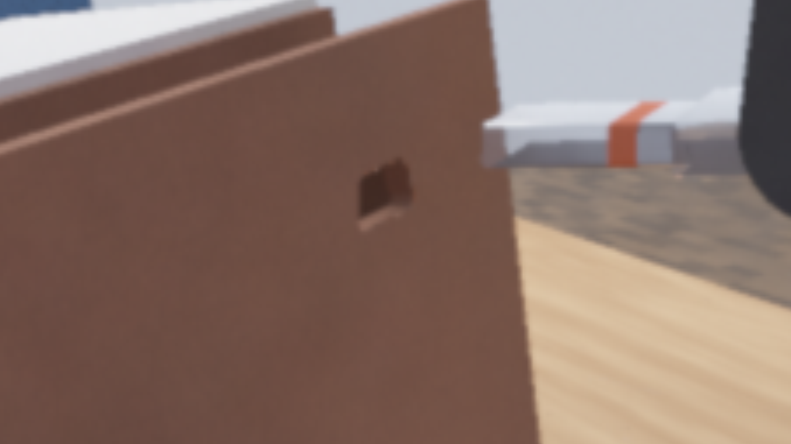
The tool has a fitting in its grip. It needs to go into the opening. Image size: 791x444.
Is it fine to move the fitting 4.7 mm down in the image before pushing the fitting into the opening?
No. Swing the fitting's back end 2° up in the image, pivoting on its tip. Turn it 3° clockwise, as seen from its back end. Then make that move, and guide it straight in.
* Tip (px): [503, 134]
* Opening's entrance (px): [386, 192]
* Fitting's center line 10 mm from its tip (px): [610, 132]
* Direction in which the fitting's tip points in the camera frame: [-0.91, -0.03, 0.41]
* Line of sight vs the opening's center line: 64°
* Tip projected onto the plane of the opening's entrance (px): [381, 141]
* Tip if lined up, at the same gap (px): [507, 187]
